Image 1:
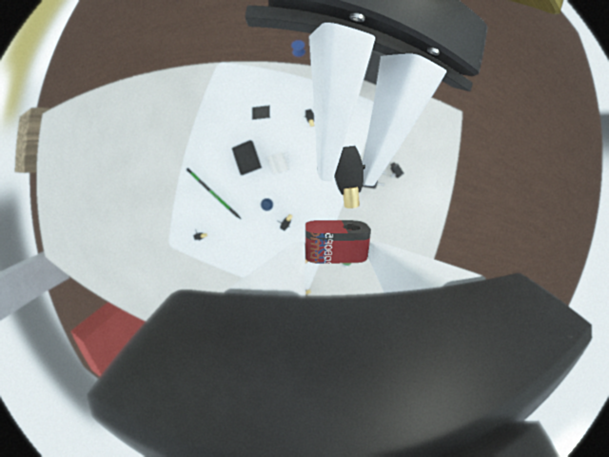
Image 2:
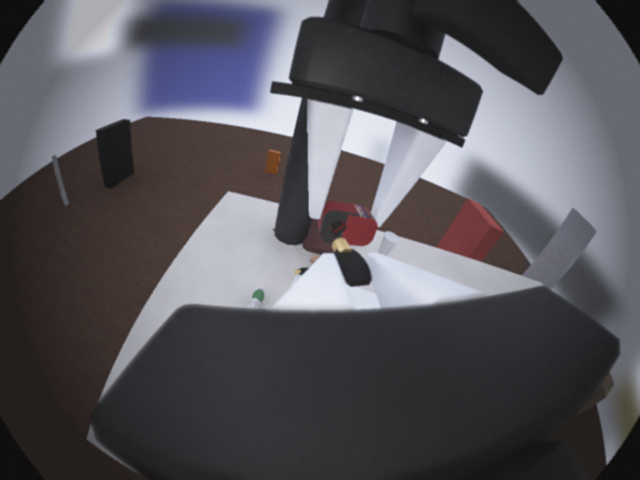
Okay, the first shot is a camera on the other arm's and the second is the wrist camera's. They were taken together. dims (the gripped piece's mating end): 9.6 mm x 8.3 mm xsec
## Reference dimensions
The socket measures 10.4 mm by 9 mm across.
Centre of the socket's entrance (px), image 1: (351, 226)
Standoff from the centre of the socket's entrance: 9.7 mm
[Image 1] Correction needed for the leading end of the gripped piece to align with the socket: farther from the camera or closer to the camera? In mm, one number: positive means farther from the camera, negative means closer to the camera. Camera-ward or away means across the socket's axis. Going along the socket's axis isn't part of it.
-4.3
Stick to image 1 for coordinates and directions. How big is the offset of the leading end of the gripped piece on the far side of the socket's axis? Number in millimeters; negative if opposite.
4.3
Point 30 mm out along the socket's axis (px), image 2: (350, 261)
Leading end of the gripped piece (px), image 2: (339, 243)
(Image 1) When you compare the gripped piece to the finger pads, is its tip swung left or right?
Right
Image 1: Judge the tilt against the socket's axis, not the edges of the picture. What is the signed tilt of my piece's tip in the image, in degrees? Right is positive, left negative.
9°
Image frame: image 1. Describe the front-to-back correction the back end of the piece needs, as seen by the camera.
Leaning away from the camera
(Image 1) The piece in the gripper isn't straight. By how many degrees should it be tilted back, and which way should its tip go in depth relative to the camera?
3°, tip toward the camera
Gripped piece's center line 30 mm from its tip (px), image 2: (361, 282)
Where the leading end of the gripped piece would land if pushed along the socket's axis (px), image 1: (350, 223)
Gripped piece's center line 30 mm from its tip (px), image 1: (345, 147)
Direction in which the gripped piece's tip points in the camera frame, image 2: [-0.27, -0.57, 0.78]
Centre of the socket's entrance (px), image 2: (338, 227)
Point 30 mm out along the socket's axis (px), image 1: (355, 167)
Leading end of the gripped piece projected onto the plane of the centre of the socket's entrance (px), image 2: (336, 234)
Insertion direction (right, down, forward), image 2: [-0.11, -0.57, 0.82]
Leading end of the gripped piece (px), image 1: (351, 206)
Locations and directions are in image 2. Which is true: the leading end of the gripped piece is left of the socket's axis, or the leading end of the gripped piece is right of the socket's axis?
Left
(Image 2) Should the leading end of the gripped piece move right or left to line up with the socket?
Right
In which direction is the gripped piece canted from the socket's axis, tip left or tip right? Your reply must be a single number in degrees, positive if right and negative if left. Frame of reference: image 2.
-8
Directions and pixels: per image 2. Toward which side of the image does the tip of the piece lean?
Left
